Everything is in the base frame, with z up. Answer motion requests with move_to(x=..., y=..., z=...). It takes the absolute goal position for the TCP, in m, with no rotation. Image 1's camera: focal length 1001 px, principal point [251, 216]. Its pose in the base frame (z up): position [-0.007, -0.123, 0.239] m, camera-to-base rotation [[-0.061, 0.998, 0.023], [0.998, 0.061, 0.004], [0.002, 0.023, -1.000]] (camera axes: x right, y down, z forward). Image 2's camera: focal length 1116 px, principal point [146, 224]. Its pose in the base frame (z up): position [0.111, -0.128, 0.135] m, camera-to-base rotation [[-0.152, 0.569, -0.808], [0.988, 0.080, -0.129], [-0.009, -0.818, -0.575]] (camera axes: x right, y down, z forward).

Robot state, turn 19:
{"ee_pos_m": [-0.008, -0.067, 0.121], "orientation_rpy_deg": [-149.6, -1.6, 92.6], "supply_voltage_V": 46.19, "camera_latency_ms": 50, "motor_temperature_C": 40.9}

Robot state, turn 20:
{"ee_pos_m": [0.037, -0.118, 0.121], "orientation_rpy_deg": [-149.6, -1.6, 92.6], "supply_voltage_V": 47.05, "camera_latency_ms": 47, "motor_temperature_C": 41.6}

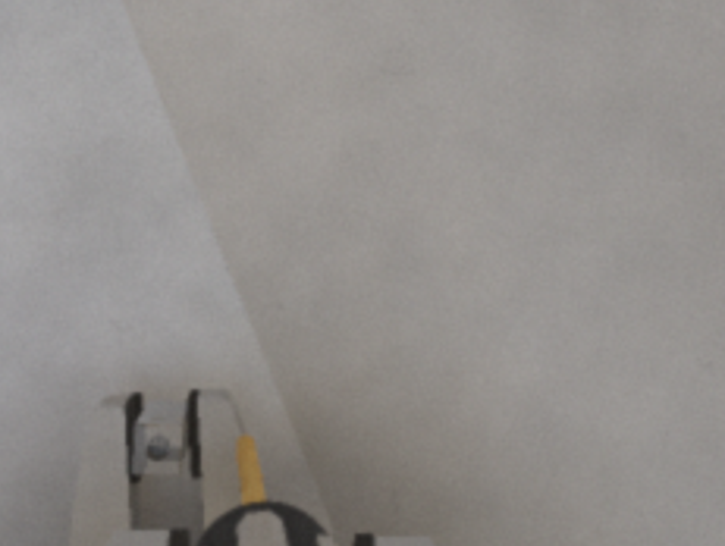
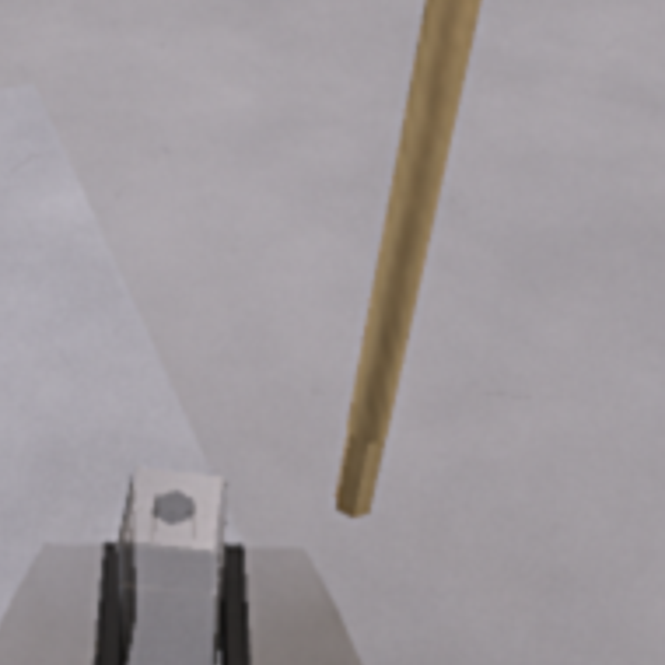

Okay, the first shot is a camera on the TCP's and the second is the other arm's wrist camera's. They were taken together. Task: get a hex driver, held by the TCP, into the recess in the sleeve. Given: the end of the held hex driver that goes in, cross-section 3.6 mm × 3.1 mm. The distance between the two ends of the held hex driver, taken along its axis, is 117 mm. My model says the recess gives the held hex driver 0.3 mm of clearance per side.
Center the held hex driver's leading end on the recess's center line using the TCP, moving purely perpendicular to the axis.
move_to(x=0.039, y=-0.134, z=0.121)

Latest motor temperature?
41.6 C

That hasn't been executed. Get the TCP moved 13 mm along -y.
move_to(x=0.037, y=-0.131, z=0.121)

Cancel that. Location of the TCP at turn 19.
[-0.008, -0.067, 0.121]
